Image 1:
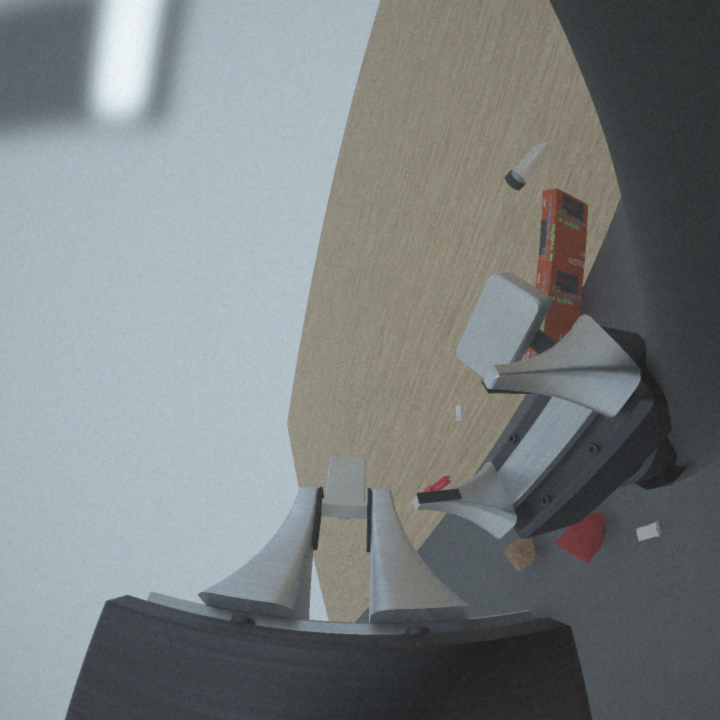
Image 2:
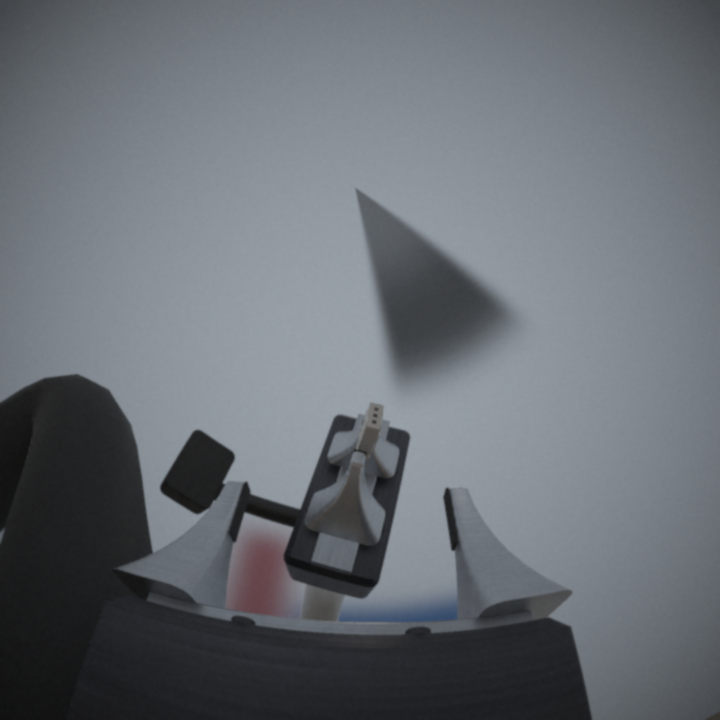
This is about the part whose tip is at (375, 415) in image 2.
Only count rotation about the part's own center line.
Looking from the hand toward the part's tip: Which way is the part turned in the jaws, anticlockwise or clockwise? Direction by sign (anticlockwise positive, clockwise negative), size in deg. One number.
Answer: -4.7
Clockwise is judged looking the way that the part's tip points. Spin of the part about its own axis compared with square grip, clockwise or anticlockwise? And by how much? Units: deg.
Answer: 4.7° clockwise
